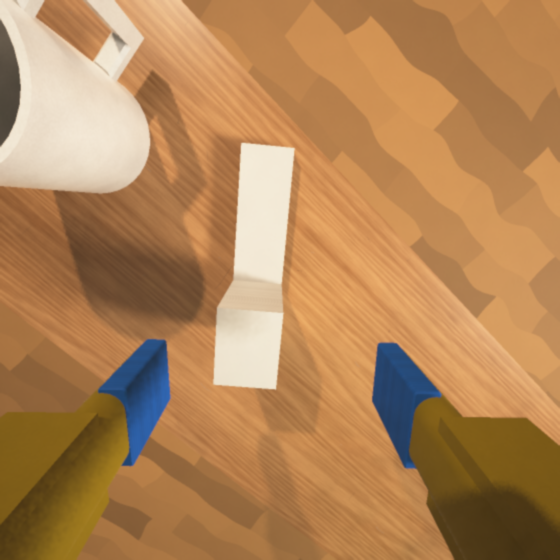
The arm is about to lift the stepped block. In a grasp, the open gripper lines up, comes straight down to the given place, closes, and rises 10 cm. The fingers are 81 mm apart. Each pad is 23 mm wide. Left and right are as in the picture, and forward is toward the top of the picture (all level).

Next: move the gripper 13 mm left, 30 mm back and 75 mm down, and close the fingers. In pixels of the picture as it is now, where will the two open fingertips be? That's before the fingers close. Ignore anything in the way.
(192, 353) and (316, 355)

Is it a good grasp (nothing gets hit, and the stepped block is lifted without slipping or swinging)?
Yes

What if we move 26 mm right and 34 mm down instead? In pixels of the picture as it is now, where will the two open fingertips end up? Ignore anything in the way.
(243, 334) and (404, 336)

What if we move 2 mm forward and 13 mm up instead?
(155, 383) and (386, 386)
